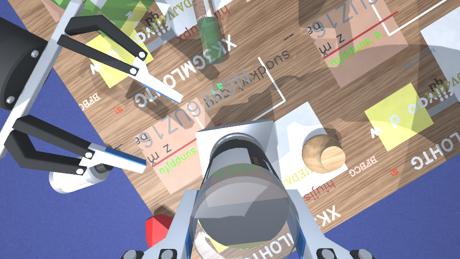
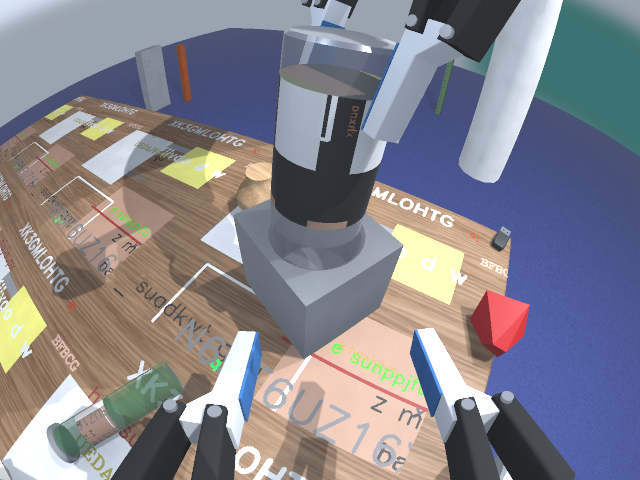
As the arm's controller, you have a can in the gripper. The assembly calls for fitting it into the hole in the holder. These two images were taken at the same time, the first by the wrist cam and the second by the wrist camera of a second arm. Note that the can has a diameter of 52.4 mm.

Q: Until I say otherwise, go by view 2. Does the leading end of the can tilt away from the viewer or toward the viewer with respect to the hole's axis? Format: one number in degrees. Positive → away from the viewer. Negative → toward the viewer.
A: -2
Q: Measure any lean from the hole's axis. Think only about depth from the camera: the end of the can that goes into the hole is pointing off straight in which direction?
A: Toward the camera
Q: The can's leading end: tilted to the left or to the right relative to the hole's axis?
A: Left
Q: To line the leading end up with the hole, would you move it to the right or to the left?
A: Right
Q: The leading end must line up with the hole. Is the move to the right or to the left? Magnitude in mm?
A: Right, 1 mm
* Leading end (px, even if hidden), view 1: (238, 162)
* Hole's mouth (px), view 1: (237, 160)
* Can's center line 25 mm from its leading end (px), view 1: (239, 171)
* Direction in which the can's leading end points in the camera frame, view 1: [0.01, -0.16, 0.99]
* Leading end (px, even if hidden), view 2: (315, 217)
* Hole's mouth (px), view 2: (317, 231)
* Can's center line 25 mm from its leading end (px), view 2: (322, 181)
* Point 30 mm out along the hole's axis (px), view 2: (319, 192)
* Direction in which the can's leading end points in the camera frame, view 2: [-0.14, 0.70, 0.70]
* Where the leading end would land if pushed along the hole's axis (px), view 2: (314, 232)
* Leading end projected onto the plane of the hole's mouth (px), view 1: (237, 159)
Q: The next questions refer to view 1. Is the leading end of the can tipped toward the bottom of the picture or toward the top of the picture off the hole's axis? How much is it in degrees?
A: Up, 5°
